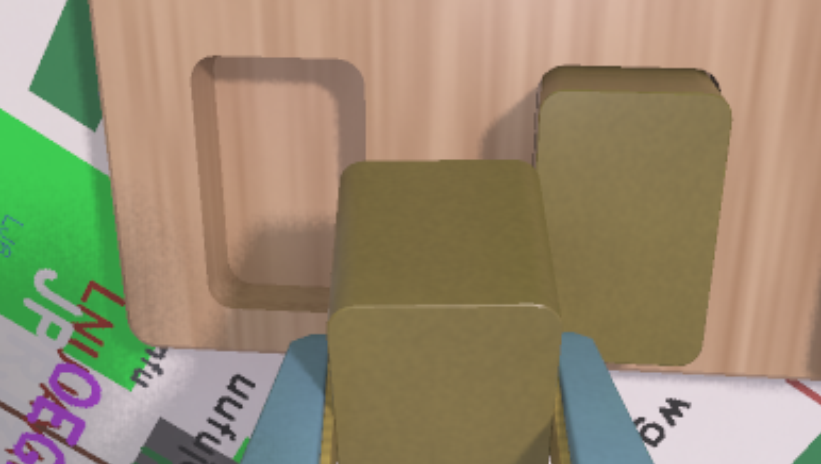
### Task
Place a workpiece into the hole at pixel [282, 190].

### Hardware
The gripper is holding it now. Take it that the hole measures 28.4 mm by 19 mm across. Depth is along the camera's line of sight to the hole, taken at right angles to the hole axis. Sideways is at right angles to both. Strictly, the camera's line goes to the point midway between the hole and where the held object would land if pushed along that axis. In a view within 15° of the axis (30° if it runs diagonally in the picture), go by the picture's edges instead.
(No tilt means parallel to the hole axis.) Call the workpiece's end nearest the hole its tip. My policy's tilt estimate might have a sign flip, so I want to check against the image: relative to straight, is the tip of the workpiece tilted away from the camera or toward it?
The tip is tilted toward the camera.
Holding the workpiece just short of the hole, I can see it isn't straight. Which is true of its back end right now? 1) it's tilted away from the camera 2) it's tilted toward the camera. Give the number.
1
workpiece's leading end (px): [439, 286]
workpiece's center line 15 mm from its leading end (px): [442, 388]
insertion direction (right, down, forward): [0.10, -0.45, 0.88]
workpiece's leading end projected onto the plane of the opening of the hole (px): [455, 232]
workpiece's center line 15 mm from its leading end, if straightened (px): [422, 343]
